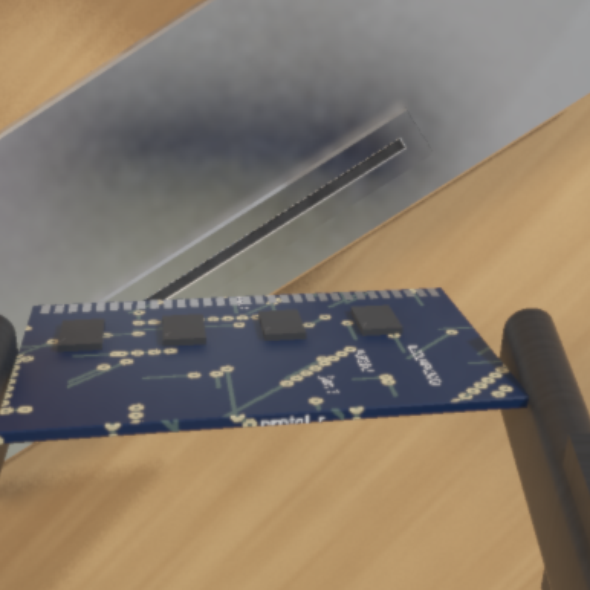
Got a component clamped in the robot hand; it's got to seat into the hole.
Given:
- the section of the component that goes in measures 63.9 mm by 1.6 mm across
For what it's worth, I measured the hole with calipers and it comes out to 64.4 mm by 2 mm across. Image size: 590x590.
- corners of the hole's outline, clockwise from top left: (108,323), (396,141), (402,150), (115,331)
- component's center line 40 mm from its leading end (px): (273,410)
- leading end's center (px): (244,300)
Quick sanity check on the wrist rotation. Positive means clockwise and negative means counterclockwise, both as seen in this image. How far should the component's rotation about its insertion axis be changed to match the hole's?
-34°
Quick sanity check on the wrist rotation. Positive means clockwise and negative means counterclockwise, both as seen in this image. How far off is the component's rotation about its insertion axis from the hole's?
34°
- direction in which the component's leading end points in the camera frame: [-0.20, -0.20, 0.96]
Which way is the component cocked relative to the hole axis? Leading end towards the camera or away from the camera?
away
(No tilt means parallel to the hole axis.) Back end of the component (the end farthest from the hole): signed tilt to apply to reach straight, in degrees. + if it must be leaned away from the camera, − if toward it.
4°
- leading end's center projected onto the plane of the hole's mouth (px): (245,238)
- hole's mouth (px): (254,237)
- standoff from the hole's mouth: 29 mm
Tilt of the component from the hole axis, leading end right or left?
left
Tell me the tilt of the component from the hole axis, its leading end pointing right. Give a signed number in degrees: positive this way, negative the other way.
-5
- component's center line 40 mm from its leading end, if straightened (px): (244,431)
